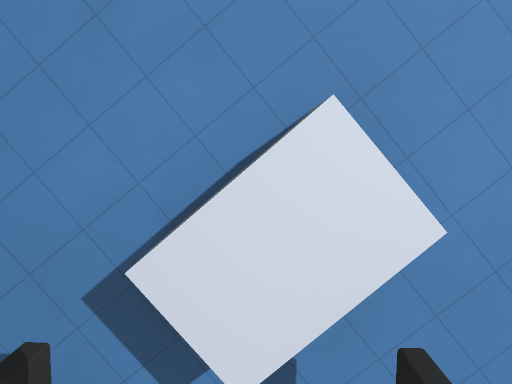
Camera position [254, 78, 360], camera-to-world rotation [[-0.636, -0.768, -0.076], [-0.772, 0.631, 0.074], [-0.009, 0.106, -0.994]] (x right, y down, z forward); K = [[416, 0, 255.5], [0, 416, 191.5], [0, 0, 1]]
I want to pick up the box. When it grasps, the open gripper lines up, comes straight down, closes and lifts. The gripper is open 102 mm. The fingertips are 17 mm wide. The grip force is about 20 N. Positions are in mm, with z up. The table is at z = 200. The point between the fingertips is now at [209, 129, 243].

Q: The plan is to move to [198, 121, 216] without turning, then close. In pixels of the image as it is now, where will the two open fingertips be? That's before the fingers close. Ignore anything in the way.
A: [125, 340] and [406, 345]

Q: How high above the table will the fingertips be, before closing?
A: 16 mm

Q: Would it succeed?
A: No.

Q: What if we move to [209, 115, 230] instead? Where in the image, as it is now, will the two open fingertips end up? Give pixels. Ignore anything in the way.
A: [104, 325] and [416, 329]

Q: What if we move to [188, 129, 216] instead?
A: [127, 376] and [407, 381]
